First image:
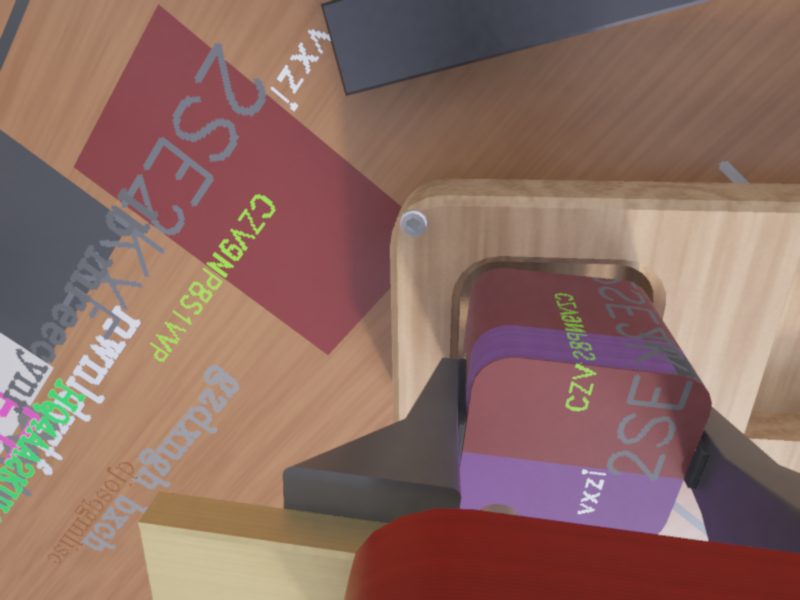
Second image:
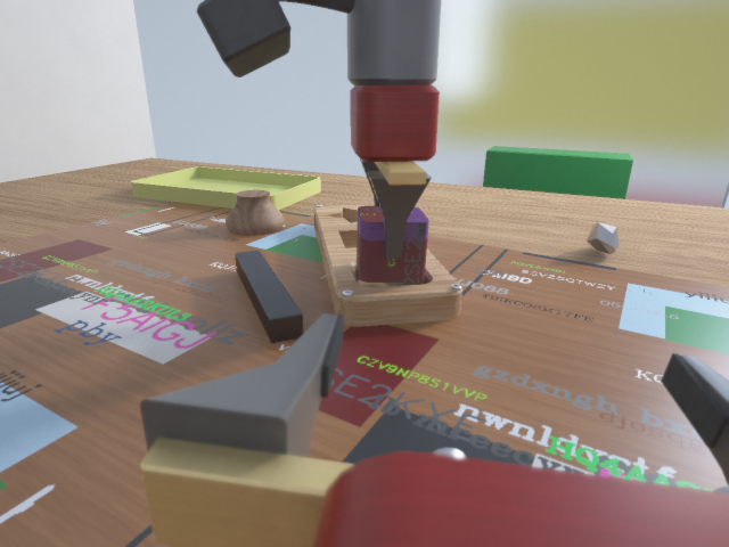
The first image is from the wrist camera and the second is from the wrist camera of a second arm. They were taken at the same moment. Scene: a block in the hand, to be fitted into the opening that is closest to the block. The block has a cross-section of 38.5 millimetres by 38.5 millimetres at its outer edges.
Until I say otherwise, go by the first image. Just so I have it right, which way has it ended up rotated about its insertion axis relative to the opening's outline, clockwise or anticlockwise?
Clockwise

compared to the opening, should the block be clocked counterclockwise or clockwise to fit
counterclockwise

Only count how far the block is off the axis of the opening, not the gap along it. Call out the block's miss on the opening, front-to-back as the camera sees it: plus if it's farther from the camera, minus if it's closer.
-0.9 mm

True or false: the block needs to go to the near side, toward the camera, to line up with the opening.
False

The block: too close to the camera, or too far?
Too close
